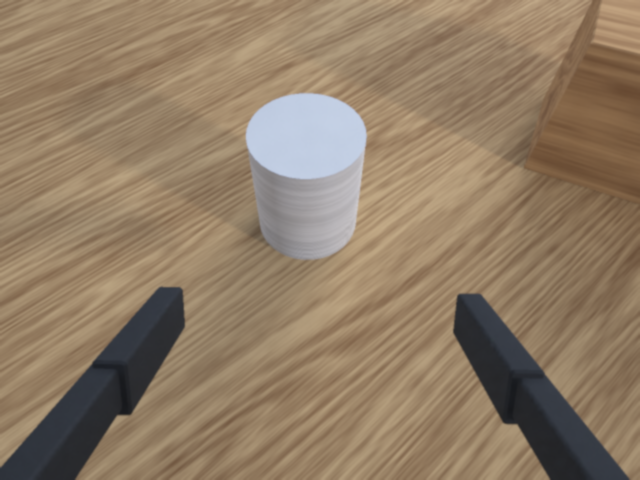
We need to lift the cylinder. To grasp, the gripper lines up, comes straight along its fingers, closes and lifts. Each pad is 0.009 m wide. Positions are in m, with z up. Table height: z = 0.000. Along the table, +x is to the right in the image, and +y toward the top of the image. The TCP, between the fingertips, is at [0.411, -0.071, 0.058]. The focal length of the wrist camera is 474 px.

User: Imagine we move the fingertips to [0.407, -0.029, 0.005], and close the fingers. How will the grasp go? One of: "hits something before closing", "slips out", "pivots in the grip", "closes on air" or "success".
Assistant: closes on air

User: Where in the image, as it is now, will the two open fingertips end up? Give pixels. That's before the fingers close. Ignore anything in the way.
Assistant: [221, 269] and [397, 273]

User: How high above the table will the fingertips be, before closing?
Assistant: 0.005 m

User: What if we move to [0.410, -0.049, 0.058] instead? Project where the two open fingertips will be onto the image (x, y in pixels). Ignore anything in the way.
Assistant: [193, 238] and [439, 244]
